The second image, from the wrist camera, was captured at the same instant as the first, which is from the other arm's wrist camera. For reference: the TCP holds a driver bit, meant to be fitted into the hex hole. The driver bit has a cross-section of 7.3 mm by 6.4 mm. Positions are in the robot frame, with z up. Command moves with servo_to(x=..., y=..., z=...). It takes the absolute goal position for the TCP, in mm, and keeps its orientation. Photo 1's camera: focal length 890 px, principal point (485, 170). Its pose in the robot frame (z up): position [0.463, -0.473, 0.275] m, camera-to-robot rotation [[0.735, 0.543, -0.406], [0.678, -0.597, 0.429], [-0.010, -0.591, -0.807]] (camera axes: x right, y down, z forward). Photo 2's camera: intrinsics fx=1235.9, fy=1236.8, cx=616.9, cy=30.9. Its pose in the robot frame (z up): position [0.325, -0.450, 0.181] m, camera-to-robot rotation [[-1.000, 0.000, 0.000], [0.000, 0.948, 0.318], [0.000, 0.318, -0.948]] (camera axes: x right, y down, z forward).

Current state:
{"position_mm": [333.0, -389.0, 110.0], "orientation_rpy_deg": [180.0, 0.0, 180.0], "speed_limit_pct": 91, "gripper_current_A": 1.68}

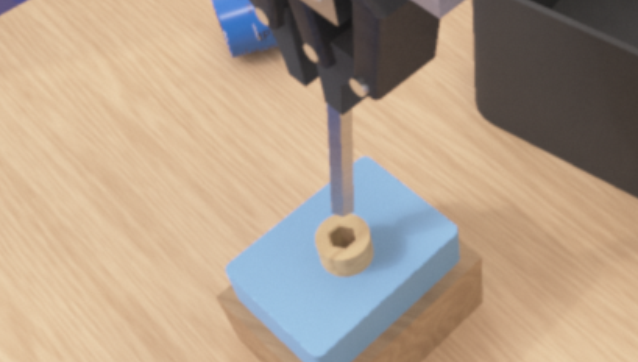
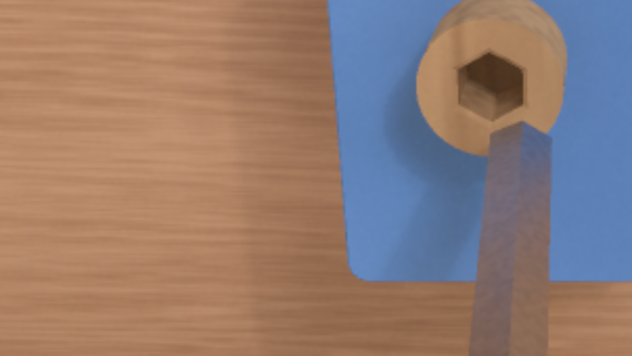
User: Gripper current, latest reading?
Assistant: 1.68 A

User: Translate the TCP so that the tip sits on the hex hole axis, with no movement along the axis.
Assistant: servo_to(x=336.5, y=-393.2, z=110.0)
